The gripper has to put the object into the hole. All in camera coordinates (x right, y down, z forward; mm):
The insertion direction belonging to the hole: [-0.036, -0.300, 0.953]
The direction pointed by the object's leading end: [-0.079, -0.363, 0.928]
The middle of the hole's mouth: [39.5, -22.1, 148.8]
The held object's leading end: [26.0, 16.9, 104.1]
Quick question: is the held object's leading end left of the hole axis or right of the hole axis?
left

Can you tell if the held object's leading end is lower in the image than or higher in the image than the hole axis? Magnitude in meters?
lower, 0.0239 m

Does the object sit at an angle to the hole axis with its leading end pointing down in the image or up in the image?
up

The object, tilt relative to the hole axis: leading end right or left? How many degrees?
left, 2°
